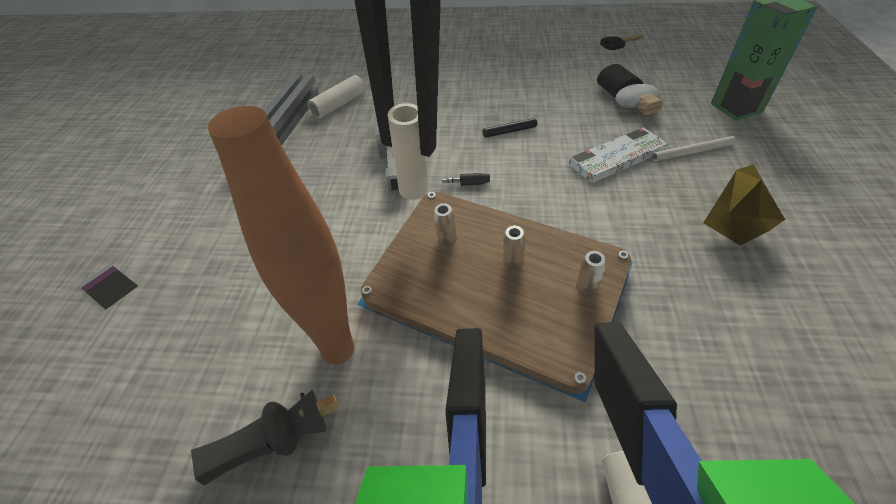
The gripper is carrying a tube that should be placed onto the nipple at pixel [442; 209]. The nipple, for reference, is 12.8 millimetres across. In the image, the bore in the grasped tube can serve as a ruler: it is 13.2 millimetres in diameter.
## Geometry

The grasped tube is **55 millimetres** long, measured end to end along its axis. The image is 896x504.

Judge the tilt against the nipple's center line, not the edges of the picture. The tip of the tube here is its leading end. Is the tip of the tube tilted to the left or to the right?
The tip is tilted to the left.
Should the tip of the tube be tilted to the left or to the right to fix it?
The tip should be tilted to the right.
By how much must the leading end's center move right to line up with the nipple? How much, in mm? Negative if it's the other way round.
14.9
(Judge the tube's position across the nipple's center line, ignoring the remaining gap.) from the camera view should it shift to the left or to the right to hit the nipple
to the right
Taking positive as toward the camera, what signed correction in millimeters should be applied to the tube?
+20.1 mm
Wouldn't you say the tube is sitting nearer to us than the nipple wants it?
No
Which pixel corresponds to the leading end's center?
x=413, y=189
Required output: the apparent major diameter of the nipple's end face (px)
17 px
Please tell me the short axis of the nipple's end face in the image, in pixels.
13 px
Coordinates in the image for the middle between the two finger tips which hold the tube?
x=408, y=147
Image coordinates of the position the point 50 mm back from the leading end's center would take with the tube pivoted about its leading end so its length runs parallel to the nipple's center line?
x=398, y=122
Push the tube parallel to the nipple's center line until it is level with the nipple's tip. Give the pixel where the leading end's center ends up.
x=413, y=190
